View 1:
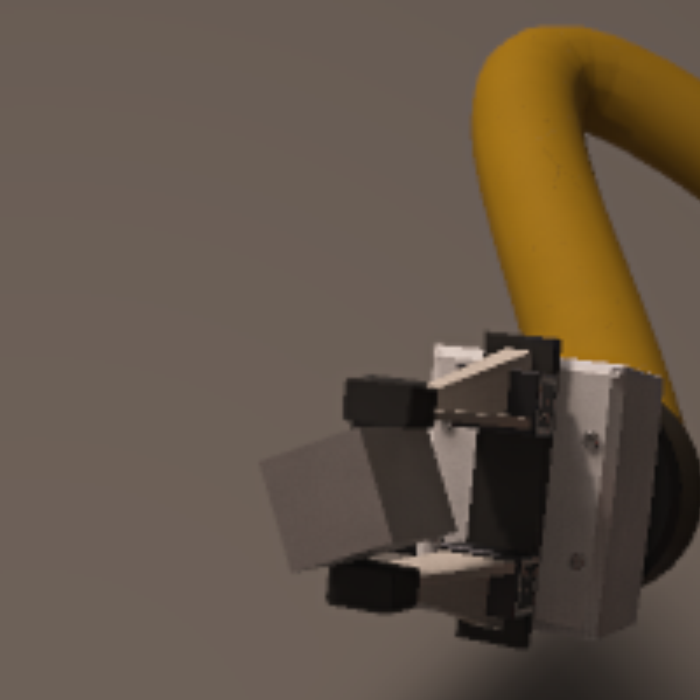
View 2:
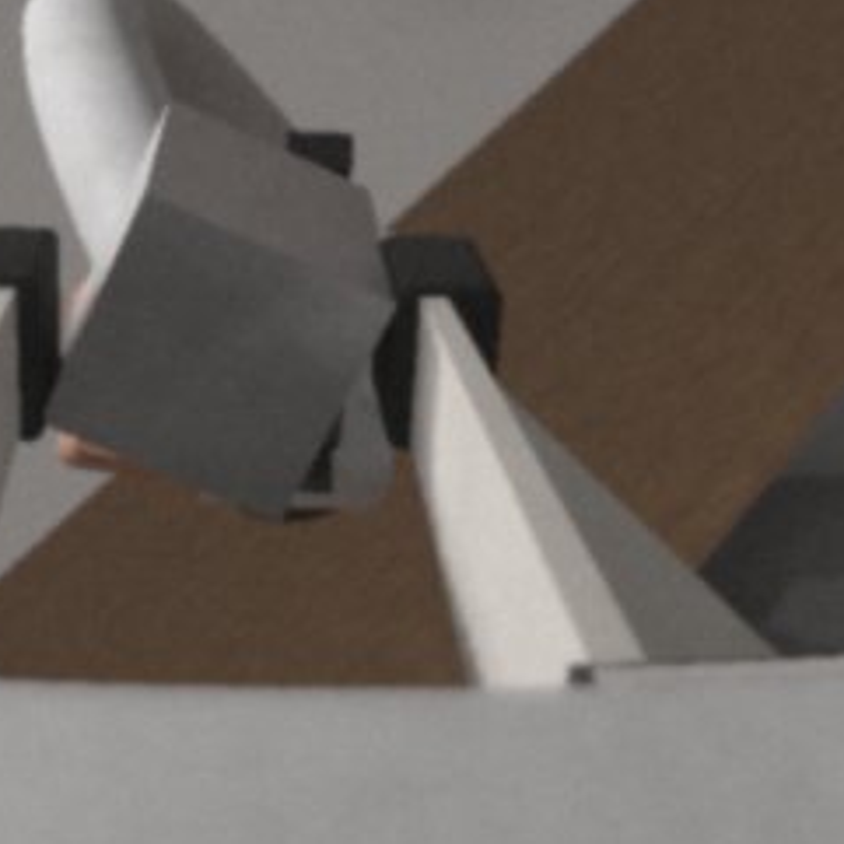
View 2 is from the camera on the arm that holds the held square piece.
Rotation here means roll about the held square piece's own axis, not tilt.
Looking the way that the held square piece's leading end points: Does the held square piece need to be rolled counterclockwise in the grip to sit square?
yes
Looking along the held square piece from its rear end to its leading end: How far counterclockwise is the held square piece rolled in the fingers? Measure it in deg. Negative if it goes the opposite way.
-23.2
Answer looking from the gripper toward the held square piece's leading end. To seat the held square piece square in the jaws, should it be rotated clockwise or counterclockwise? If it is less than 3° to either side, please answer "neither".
counterclockwise
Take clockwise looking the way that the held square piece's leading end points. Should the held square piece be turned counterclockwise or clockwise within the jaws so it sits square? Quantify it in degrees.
23.2° counterclockwise
